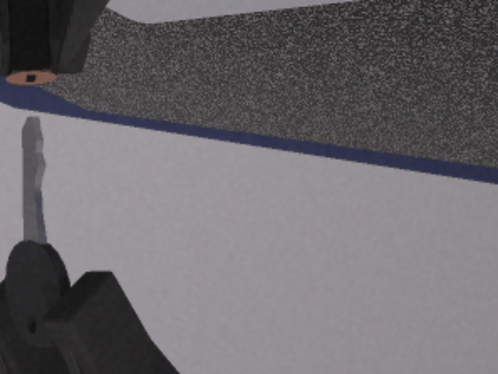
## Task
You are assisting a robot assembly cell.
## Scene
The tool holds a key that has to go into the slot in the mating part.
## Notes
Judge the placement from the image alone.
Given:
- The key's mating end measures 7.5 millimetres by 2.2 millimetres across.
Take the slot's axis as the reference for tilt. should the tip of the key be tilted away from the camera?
yes

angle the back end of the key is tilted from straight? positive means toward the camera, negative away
-7°

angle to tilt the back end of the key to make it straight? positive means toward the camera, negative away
+7°

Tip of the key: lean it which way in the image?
Left

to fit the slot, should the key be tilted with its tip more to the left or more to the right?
left
